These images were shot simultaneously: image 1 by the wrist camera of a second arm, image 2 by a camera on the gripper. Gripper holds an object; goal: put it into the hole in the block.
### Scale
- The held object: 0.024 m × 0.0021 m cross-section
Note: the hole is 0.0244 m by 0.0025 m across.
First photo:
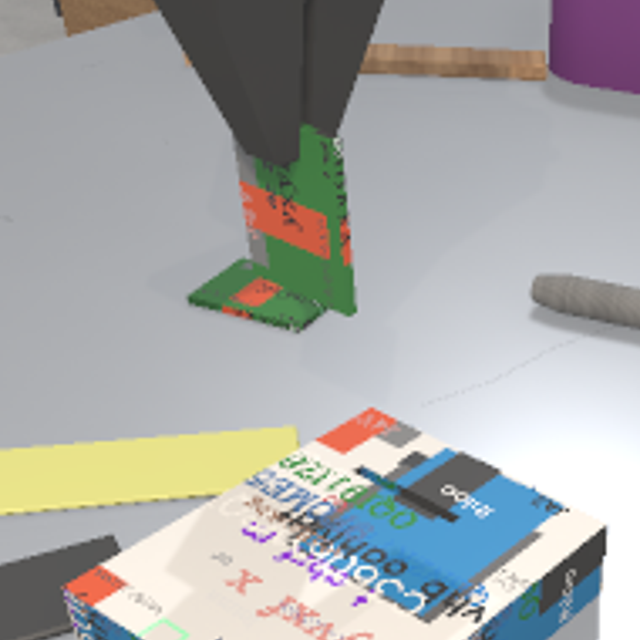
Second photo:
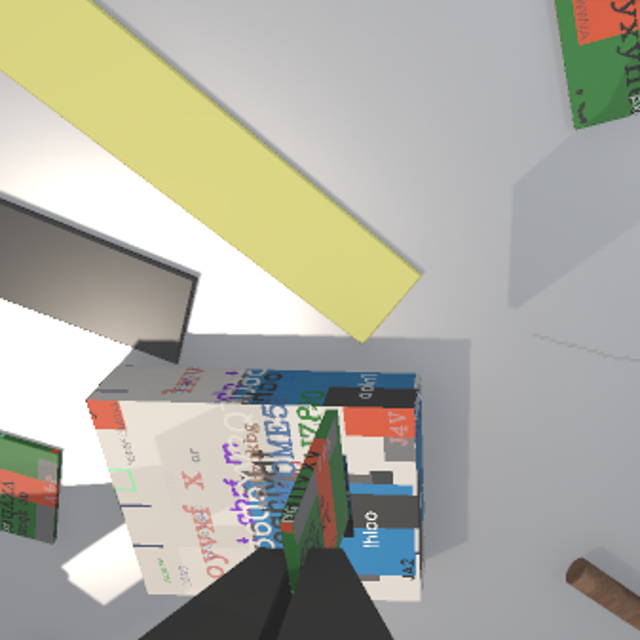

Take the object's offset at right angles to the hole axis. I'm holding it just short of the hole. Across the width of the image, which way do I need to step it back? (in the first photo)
To the right.
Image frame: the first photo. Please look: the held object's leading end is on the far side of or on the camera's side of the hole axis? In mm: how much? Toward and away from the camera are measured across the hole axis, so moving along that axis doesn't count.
Far side, 24.3 mm
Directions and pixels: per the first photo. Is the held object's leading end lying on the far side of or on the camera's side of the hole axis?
Far side
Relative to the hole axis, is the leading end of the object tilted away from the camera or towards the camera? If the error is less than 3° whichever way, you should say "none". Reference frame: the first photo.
none
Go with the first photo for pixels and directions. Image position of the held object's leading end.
(304, 293)
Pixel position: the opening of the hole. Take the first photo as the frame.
(405, 493)
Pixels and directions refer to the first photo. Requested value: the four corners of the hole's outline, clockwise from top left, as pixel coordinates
(351, 471), (361, 465), (461, 516), (452, 523)
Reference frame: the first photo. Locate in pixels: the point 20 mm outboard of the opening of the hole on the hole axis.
(401, 400)
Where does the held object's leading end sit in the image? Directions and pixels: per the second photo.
(338, 465)
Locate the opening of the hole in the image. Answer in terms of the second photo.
(345, 497)
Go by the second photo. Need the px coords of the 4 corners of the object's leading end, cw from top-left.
(326, 408), (338, 409), (349, 516), (338, 516)
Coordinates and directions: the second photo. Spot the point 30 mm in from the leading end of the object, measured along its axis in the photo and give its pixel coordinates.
(299, 574)
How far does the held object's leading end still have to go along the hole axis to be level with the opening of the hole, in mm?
28.1 mm
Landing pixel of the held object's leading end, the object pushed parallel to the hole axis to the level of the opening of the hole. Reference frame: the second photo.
(360, 392)
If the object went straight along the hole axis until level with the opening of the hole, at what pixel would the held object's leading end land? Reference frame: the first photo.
(316, 424)
